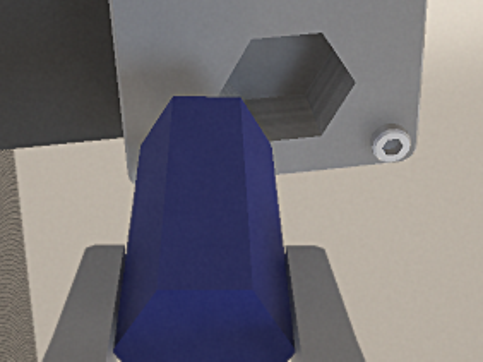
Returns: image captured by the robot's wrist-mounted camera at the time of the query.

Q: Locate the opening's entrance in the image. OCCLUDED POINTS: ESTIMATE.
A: (287, 89)

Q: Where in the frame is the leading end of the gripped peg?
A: (206, 145)

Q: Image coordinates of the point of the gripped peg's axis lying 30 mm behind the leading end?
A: (204, 301)

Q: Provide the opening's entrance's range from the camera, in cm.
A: 13.1 cm

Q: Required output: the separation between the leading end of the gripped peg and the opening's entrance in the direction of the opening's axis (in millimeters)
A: 10.6 mm

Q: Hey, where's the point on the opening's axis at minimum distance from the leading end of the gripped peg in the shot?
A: (300, 126)

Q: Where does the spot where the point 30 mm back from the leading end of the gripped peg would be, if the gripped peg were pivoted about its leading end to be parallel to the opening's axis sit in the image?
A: (230, 302)

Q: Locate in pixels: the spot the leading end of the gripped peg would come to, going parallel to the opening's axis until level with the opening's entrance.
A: (200, 106)

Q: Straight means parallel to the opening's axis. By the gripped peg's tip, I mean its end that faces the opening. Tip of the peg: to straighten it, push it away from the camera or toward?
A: Toward

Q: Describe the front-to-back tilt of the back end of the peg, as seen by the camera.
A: Leaning toward the camera

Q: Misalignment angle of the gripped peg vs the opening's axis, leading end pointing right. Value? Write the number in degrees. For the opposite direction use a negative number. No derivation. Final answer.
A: 5

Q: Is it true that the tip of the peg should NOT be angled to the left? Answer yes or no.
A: no

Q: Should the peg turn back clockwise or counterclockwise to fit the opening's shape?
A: counterclockwise
